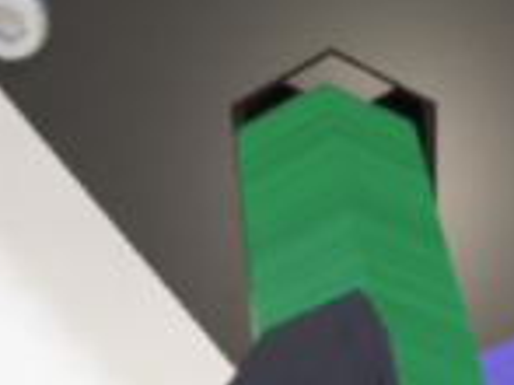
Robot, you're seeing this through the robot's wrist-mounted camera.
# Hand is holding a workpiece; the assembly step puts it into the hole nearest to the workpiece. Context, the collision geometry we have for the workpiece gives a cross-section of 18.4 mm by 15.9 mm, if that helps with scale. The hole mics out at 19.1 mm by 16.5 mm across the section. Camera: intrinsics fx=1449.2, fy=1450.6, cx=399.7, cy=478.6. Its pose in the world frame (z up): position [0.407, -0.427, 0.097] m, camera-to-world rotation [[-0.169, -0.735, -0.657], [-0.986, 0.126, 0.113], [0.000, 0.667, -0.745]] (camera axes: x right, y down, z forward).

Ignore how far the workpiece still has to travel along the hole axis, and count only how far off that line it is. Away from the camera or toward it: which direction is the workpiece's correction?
Toward the camera.
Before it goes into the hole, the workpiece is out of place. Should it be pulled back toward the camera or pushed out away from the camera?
Pulled back
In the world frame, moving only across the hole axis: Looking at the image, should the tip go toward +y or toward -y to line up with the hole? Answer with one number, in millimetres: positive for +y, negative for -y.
-1.1
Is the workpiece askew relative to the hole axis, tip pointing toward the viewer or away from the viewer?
toward
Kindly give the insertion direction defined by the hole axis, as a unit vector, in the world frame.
[0.00, 0.00, -1.00]
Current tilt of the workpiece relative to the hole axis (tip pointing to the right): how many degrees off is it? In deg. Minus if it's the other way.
-8
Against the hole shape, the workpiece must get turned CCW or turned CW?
CCW
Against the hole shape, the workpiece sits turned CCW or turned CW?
CW
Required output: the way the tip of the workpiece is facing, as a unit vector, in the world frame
[0.07, 0.13, -0.99]
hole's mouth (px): [335, 157]
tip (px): [325, 171]
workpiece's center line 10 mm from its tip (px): [337, 235]
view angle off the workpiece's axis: 33°
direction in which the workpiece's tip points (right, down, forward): [-0.14, -0.70, 0.70]
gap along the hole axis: 1.5 mm
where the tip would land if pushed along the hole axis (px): [325, 163]
